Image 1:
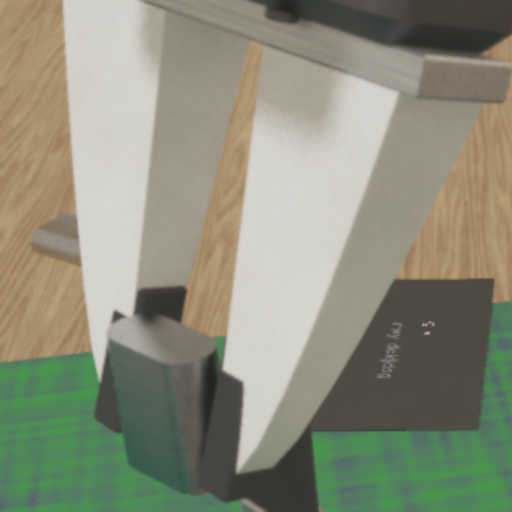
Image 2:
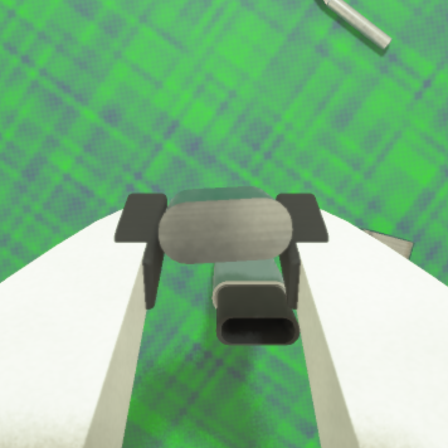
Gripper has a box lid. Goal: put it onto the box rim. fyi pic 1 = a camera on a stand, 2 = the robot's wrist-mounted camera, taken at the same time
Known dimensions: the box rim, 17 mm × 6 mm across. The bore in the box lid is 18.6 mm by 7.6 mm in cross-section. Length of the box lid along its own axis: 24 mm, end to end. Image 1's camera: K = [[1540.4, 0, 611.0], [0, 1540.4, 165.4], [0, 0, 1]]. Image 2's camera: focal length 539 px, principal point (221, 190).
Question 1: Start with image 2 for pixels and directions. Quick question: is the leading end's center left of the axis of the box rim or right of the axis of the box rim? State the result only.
Left
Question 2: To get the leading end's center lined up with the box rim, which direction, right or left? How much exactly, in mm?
Right, 7.7 mm
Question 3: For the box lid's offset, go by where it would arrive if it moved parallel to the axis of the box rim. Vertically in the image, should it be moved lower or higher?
Lower
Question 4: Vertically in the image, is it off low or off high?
High
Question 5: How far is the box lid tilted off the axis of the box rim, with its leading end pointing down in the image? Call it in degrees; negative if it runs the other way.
-0.9
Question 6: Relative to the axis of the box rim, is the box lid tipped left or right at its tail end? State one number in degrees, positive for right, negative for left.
+2.2
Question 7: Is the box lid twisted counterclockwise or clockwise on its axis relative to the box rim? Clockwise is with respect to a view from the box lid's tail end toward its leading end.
Counterclockwise
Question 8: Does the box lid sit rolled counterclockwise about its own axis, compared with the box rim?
Yes
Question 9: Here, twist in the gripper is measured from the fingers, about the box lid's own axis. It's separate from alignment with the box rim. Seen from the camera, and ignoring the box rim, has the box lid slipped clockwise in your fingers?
No
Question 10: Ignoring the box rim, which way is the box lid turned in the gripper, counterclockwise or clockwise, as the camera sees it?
It's turned counterclockwise in the gripper.
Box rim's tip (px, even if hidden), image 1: (270, 390)
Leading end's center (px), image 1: (180, 467)
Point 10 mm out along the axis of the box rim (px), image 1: (265, 341)
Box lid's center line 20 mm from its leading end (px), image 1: (164, 359)
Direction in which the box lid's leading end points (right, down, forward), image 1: [0.02, 0.92, 0.38]
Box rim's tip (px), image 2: (258, 330)
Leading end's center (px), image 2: (220, 211)
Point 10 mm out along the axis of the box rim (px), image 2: (261, 348)
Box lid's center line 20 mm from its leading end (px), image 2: (224, 227)
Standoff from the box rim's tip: 0.5 mm
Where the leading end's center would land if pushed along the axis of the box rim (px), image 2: (220, 211)
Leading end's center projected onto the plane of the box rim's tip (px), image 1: (180, 470)
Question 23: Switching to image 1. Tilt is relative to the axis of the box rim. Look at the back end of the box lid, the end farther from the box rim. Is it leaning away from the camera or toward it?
Away
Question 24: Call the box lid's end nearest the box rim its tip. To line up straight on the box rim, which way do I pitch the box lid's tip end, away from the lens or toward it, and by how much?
Away from the lens, 2.3°
